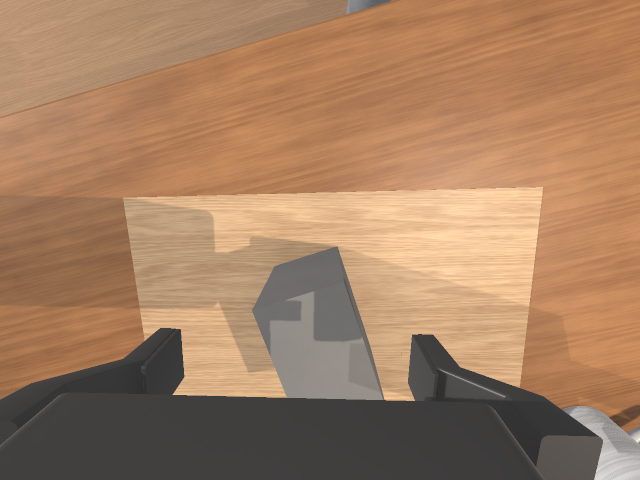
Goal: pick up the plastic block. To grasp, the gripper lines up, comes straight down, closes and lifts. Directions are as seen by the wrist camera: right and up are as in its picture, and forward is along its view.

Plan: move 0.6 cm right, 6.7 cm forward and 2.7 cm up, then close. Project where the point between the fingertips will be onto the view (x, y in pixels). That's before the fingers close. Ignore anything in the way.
(312, 276)

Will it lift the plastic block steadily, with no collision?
Yes.

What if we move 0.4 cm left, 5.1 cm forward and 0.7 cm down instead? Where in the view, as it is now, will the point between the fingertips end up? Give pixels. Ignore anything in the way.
(295, 336)

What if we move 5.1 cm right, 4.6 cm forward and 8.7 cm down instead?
(390, 478)

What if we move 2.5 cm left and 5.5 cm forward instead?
(261, 323)

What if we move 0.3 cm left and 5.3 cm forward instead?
(298, 323)

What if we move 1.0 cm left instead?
(273, 355)

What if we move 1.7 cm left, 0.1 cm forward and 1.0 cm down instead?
(257, 377)

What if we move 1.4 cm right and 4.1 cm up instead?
(329, 260)

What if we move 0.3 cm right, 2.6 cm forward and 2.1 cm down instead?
(305, 379)
